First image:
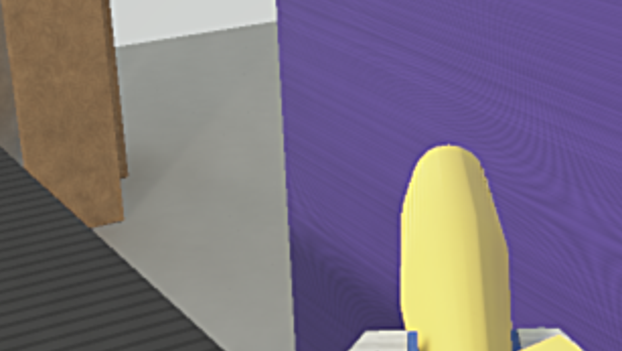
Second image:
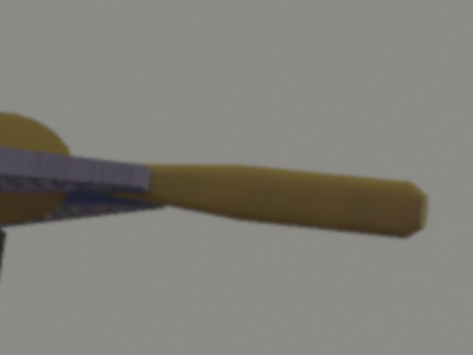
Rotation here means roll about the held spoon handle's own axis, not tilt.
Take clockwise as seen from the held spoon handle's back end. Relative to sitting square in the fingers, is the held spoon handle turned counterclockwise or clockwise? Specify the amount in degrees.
18° clockwise
